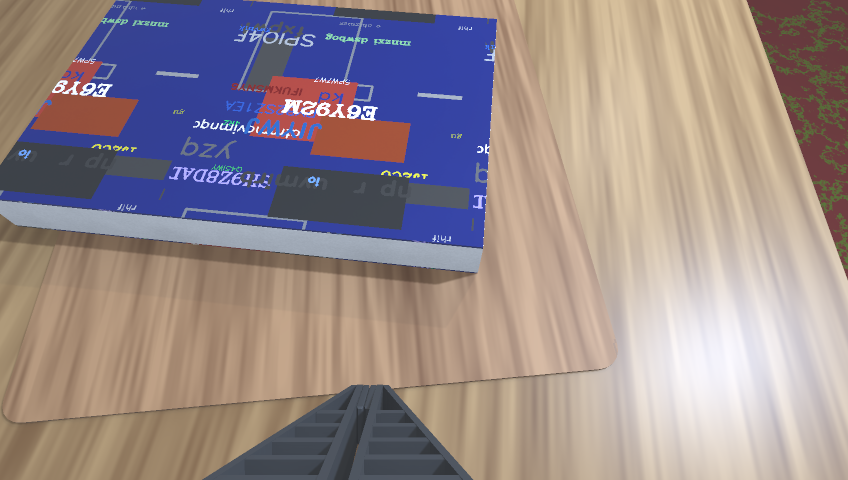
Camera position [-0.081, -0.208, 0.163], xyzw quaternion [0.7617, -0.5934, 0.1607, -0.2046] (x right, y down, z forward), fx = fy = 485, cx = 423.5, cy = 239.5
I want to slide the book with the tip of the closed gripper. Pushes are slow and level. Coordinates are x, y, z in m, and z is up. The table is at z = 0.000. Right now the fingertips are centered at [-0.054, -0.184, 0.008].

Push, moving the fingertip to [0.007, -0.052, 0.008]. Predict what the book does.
It slides, and turns clockwise by about 15° (seen from above).
